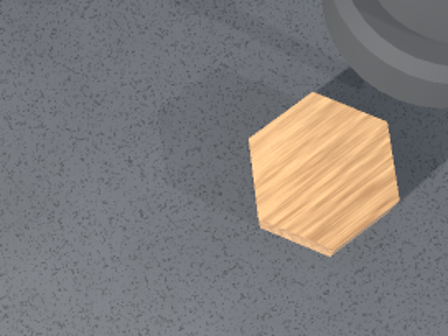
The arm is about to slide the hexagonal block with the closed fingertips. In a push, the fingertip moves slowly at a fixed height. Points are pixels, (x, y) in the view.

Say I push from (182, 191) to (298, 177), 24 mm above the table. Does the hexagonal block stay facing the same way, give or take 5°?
Yes.

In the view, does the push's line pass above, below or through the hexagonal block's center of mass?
Through it

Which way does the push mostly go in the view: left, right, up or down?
right
